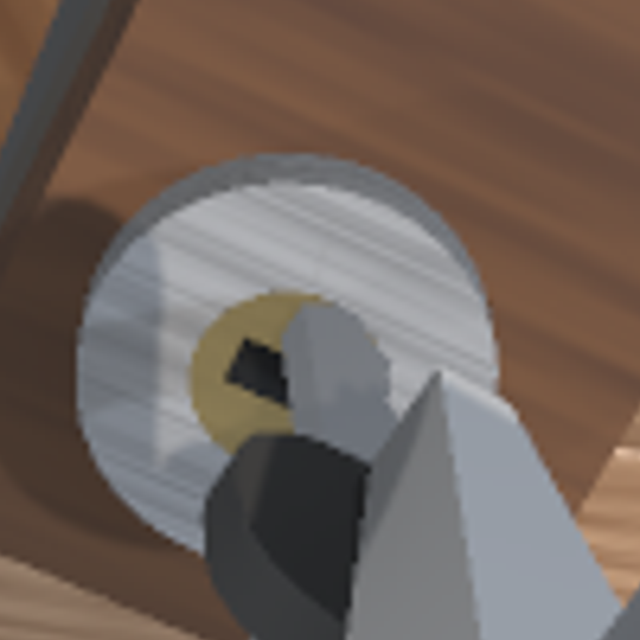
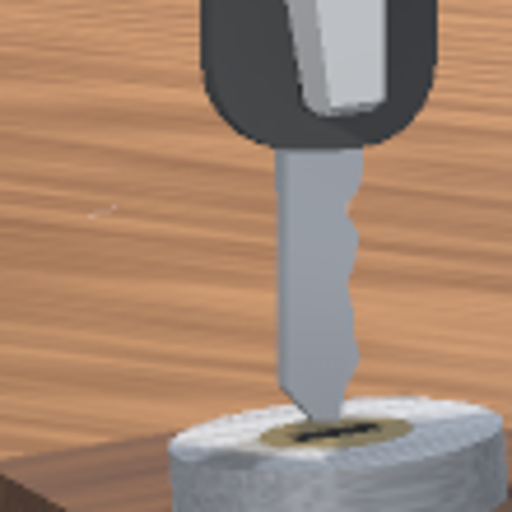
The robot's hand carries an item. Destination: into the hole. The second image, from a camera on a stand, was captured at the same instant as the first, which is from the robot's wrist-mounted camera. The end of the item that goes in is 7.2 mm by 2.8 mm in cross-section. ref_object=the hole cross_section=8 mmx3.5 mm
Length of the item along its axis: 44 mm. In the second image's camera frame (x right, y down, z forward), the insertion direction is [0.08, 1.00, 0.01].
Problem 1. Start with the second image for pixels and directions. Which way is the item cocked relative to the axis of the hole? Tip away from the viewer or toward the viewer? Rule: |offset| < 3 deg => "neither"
neither

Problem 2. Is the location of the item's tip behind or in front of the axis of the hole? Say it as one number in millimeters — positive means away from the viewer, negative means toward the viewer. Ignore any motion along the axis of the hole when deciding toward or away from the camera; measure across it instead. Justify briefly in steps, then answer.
The second image: tip at (322, 418), hole at (335, 432)
The first image: tip at (335, 326), hole at (287, 382)
Let g be the gap along the axis, d the offset away from the second image's camera, and s the offset to the right in the second image
s ≈ -1.0 mm
In the second image it looks 1.3 mm out along the axis: 0.98 g + 0.2 d = 1.3
In the first image it looks 3.2 mm across the axis (right is positive): 0.75 d + 0.66 s = 3.2
Solving: g = 0.3 mm, d = 5.1 mm
Final answer: 5.1

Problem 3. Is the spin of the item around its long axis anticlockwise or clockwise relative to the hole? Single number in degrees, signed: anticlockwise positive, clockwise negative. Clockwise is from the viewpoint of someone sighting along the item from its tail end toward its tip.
-5

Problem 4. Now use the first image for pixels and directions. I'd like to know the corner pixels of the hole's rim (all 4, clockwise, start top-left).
(245, 336), (351, 384), (328, 426), (222, 379)

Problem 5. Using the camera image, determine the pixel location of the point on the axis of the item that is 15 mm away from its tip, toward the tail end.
(354, 430)

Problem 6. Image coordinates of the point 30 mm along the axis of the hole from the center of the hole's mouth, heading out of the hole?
(286, 605)

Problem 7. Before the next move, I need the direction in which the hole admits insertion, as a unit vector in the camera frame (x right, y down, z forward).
[-0.04, -0.34, 0.94]

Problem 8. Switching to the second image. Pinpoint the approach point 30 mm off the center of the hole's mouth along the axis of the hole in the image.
(309, 80)

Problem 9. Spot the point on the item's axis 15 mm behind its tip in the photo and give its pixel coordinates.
(320, 244)

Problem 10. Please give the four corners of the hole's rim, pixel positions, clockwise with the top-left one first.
(284, 436), (370, 422), (386, 428), (300, 443)

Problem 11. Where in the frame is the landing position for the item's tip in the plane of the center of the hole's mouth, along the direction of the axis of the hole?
(322, 421)

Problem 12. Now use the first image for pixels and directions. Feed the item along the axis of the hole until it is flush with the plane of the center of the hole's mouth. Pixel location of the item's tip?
(335, 324)
